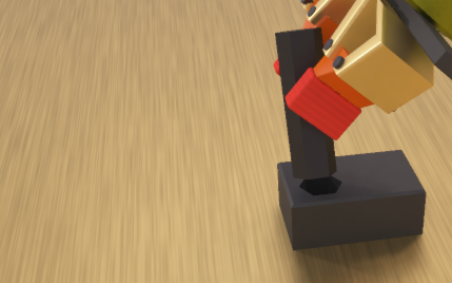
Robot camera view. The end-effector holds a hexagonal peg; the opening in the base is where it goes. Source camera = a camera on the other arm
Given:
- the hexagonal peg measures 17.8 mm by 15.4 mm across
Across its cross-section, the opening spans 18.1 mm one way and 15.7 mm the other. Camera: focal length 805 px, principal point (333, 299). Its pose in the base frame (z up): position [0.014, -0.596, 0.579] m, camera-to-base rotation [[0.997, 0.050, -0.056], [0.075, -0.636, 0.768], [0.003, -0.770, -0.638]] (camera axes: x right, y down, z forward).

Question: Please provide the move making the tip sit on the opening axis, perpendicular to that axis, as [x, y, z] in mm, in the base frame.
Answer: [1.8, 4.0, 0.0]

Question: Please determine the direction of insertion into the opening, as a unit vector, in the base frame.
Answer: [0.00, 0.00, -1.00]

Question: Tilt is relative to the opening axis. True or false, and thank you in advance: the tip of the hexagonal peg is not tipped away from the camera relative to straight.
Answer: True

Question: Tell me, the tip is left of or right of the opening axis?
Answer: left

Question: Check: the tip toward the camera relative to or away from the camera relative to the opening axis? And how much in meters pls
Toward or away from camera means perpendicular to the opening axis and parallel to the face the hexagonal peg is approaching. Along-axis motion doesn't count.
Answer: toward, 0.0038 m

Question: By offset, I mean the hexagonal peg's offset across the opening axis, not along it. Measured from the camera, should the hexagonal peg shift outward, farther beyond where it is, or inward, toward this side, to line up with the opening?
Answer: Outward

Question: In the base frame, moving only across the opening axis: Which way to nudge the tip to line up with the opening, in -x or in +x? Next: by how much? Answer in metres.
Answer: +x, 0.0018 m

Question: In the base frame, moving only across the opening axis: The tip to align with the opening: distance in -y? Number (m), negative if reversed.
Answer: -0.0040

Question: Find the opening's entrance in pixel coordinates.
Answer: (320, 184)

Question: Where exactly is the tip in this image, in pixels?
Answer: (315, 174)

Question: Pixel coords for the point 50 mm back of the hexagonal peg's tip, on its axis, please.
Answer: (299, 43)

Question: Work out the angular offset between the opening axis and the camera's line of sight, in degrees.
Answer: 59°

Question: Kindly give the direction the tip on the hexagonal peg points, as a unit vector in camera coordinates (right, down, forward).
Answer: [0.11, 0.93, 0.35]

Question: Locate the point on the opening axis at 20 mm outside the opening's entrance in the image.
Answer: (320, 140)

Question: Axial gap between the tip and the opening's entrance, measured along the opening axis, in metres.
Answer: 0.0069 m

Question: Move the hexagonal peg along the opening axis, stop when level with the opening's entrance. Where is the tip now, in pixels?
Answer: (315, 189)

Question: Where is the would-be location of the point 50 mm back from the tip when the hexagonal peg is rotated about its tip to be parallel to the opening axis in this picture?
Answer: (313, 53)

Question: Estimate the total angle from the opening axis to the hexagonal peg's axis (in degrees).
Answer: 20°
